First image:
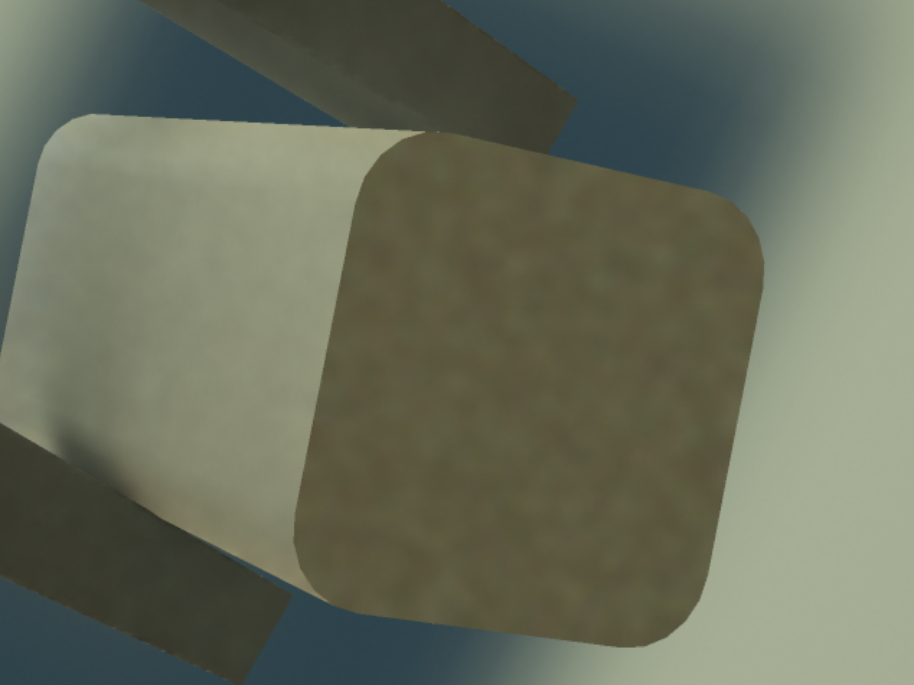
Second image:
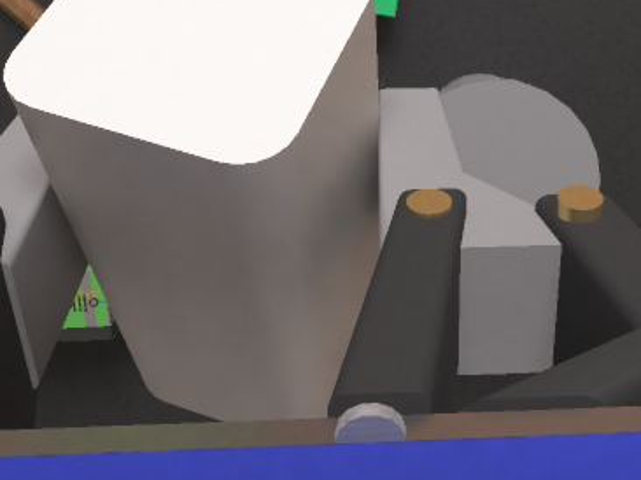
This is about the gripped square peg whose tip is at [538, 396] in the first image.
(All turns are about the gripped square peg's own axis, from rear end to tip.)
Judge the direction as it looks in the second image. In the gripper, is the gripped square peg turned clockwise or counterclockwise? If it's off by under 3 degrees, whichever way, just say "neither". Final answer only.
Clockwise
